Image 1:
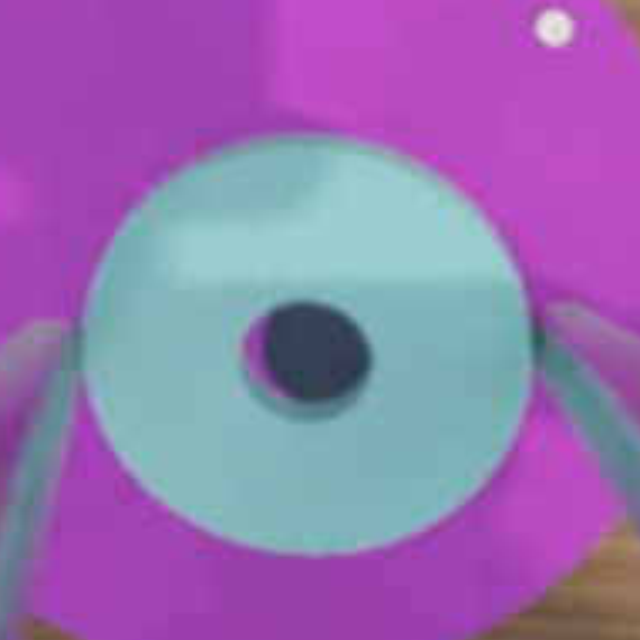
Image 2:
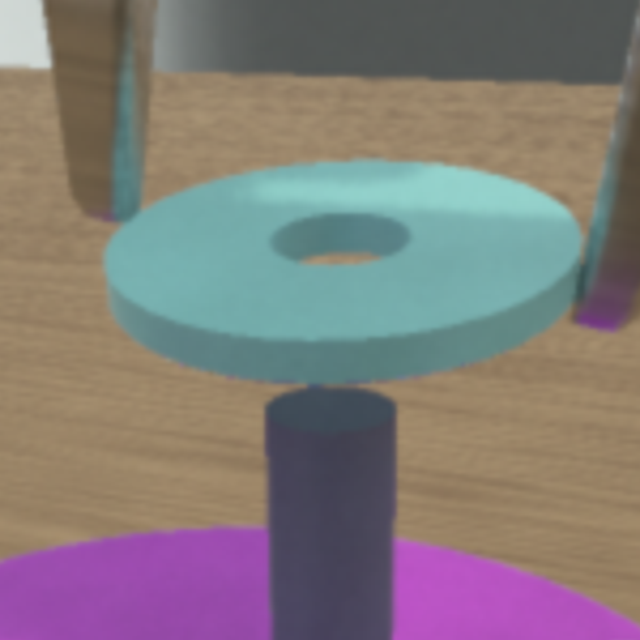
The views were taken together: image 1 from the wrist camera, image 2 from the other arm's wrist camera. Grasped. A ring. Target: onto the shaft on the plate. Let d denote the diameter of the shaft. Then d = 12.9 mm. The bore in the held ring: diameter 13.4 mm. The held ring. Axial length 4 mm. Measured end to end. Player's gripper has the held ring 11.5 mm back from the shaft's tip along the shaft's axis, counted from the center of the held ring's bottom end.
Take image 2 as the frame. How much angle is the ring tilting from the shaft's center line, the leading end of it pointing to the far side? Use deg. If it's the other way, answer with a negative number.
7.5
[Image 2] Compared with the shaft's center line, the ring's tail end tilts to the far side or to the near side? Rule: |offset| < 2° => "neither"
Near side
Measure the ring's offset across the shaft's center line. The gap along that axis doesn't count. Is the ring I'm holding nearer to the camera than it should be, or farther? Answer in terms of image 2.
It's farther than it should be.
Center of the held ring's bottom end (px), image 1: (308, 344)
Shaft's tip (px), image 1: (319, 350)
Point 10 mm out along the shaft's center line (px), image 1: (312, 379)
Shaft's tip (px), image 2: (330, 407)
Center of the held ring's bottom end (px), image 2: (341, 279)
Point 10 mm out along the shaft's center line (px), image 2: (330, 307)
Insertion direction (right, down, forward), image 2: [0.02, 0.89, 0.45]
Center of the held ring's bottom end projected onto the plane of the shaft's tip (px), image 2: (341, 393)
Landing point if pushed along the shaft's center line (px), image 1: (317, 313)
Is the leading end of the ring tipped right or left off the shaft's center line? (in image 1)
Left
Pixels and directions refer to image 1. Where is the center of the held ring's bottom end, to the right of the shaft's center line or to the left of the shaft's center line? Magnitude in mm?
Left, 1.3 mm
